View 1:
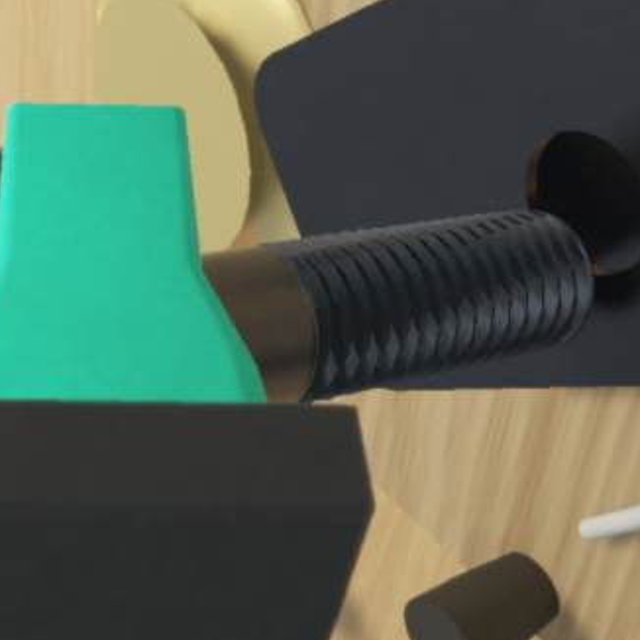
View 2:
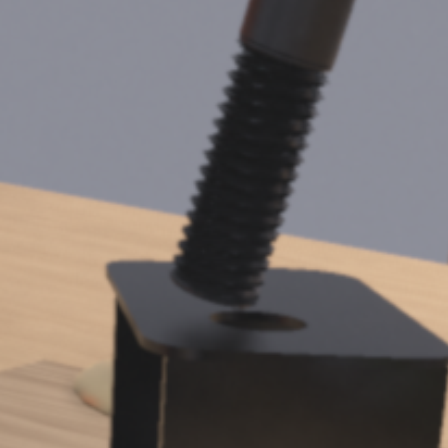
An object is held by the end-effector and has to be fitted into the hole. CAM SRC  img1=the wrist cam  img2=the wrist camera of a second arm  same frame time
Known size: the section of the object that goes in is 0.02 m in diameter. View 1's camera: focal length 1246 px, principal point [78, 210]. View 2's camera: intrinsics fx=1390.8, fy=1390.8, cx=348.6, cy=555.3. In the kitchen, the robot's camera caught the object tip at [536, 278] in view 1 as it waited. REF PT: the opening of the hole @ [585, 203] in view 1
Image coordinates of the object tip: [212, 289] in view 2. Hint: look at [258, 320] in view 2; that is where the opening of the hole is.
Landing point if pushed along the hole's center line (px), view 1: [557, 268]
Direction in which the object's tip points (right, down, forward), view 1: [0.85, -0.09, 0.53]
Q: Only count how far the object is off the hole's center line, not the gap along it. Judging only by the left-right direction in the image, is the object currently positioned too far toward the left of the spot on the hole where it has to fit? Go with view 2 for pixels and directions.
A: Yes
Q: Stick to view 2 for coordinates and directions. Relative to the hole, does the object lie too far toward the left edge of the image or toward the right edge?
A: It lies too far toward the left edge.
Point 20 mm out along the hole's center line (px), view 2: [266, 222]
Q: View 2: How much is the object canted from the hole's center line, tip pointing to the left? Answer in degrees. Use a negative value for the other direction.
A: 13
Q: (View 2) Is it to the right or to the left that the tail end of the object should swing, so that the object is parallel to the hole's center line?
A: Left
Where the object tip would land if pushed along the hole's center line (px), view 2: [211, 309]
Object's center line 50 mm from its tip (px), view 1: [258, 328]
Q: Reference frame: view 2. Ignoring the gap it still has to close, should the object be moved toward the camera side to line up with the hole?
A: Yes
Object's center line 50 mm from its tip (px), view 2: [286, 50]
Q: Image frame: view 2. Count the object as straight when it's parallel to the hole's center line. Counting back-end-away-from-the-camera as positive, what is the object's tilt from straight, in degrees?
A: -6 degrees
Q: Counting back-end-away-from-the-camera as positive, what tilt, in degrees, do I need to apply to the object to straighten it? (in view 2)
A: 6 degrees
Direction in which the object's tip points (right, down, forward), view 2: [-0.33, 0.85, 0.41]
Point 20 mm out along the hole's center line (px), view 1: [476, 251]
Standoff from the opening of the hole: 4.2 mm
